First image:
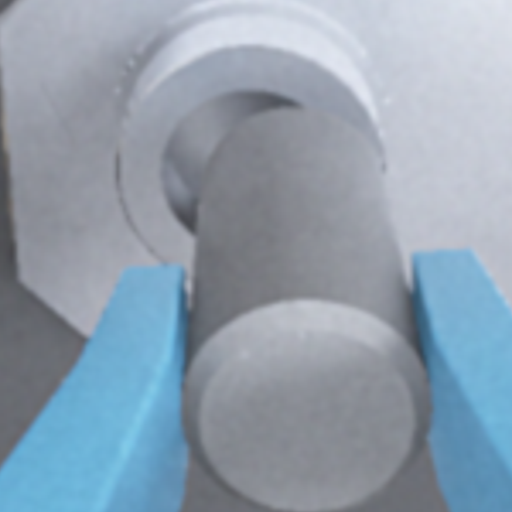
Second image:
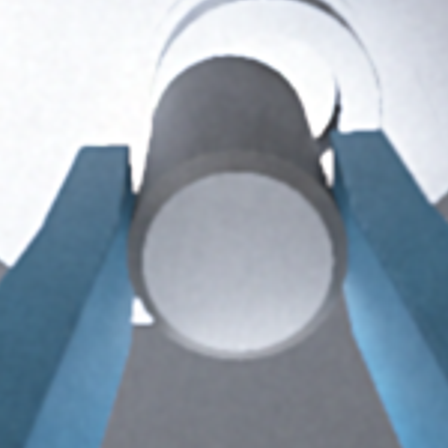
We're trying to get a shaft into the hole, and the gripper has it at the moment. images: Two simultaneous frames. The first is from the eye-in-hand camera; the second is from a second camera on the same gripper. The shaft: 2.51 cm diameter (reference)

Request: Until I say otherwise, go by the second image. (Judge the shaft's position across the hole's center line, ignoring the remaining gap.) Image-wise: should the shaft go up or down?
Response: Up
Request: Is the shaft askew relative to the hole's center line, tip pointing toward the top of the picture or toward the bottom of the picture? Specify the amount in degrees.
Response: 0°
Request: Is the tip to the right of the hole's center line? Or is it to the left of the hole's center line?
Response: left
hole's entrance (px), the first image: (250, 174)
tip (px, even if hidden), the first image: (292, 188)
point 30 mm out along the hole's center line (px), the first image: (248, 269)
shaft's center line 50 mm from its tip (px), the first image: (304, 382)
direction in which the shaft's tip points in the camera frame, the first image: [0.03, -0.40, 0.92]
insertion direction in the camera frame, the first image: [0.03, -0.40, 0.92]
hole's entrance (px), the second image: (264, 110)
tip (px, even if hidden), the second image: (229, 127)
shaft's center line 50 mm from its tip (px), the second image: (236, 239)
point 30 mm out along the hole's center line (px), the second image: (274, 164)
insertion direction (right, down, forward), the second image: [0.04, -0.23, 0.97]
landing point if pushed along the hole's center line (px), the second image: (228, 116)
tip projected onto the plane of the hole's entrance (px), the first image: (291, 168)
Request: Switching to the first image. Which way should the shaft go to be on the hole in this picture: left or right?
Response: left
